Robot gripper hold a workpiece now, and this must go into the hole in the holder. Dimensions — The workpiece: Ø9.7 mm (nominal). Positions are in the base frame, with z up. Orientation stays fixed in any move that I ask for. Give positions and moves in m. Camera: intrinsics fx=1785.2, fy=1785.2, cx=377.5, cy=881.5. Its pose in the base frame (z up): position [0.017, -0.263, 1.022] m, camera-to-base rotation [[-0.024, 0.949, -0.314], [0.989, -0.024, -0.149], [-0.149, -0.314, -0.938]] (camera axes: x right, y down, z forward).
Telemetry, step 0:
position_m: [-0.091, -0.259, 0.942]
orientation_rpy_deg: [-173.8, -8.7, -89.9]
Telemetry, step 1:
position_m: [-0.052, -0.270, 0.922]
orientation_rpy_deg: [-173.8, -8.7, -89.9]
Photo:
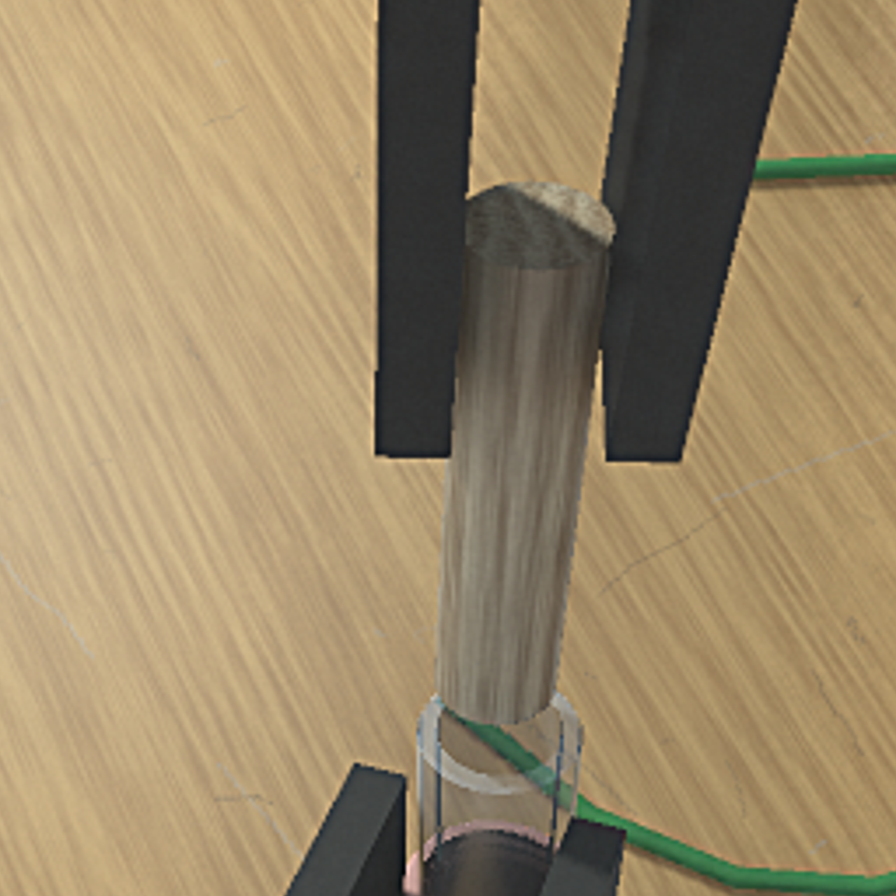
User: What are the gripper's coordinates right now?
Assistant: [-0.052, -0.270, 0.922]

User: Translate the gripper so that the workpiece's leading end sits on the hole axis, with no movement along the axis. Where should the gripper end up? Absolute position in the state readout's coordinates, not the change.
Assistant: [-0.052, -0.269, 0.922]

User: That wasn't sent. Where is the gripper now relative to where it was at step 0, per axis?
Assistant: [0.039, -0.011, -0.020]
